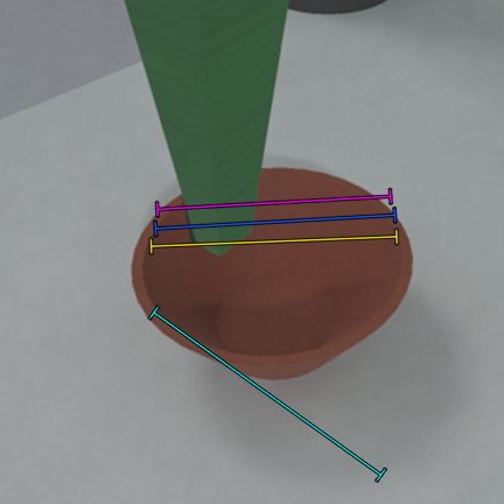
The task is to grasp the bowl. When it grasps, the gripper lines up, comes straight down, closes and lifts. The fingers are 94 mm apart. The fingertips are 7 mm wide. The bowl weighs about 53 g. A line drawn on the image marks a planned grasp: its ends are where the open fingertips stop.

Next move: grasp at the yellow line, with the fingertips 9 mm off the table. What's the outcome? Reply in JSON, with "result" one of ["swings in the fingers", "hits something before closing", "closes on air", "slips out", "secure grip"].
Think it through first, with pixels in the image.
Open fingertips: (151, 246) and (396, 236)
Way in: clear.
The fingers overlap it by 26 mm from their tips.
They meet a corner or a slope.
That's too steep for friction to hold.
Answer: {"result": "slips out"}
